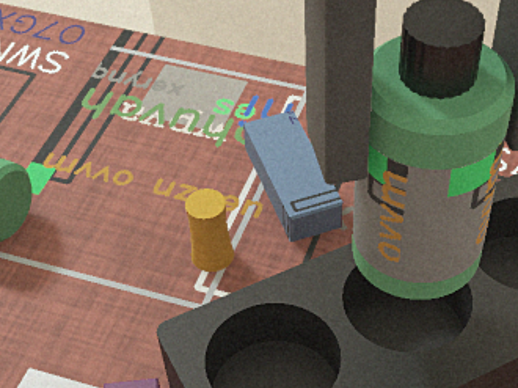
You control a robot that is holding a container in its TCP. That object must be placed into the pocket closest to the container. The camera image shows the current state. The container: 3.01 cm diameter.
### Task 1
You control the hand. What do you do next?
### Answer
It's lined up and straight, so slide it straight in.
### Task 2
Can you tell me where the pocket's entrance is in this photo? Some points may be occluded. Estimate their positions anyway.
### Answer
(407, 297)
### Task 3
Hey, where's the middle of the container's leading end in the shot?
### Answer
(415, 253)
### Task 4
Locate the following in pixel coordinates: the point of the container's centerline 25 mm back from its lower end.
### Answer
(424, 180)
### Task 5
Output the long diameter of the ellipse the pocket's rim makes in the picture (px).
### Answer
131 px
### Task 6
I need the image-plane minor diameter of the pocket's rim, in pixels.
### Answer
104 px
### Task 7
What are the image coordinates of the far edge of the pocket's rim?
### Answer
(413, 248)
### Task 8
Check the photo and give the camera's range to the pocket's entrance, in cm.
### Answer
24.2 cm
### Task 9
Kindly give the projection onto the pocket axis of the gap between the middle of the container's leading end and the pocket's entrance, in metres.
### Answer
0.0186 m
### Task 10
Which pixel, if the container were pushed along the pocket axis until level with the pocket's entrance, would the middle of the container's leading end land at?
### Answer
(409, 300)
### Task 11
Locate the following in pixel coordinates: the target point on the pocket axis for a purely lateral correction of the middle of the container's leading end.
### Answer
(413, 251)
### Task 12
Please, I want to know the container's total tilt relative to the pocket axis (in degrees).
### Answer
0°
